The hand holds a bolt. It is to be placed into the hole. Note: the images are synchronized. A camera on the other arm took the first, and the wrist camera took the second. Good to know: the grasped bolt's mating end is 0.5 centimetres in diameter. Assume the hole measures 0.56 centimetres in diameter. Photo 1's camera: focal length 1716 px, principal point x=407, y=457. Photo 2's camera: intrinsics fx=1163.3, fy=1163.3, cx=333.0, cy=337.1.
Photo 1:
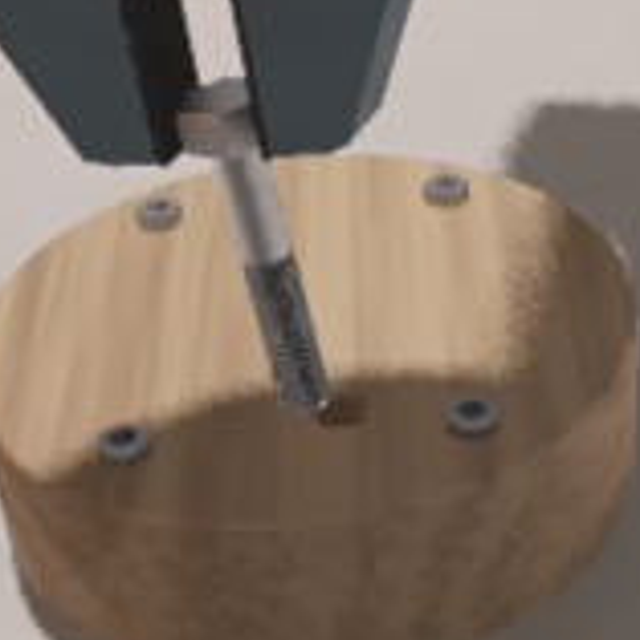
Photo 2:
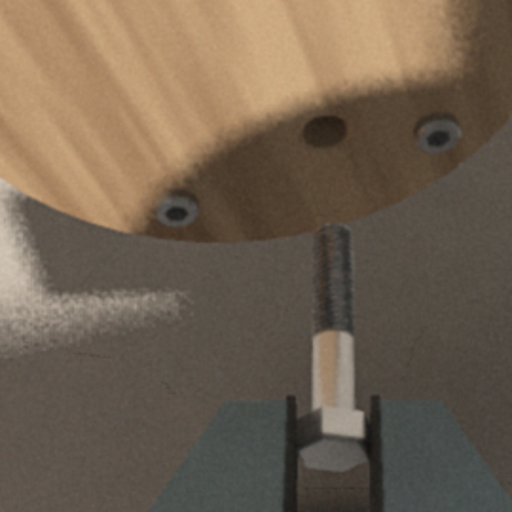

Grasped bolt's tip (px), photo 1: x=305, y=398
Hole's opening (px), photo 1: x=340, y=407
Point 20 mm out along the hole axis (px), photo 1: x=320, y=234
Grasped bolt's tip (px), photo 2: x=333, y=234
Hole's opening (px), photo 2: x=325, y=134
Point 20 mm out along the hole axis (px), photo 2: x=346, y=266
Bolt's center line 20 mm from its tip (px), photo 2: x=333, y=371
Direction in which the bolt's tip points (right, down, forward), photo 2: [0.00, -0.83, 0.56]
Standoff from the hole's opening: 7.9 mm
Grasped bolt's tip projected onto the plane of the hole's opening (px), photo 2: x=326, y=186
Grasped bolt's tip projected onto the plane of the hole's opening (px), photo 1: x=314, y=464
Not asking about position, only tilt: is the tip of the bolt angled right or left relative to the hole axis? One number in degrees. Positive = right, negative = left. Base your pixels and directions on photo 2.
7
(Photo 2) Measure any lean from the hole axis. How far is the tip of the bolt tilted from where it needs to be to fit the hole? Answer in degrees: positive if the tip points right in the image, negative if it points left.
+7°
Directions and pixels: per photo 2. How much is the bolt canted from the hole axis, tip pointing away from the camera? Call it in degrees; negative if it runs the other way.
1
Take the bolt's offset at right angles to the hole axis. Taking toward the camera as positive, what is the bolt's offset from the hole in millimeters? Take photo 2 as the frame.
-9.2 mm
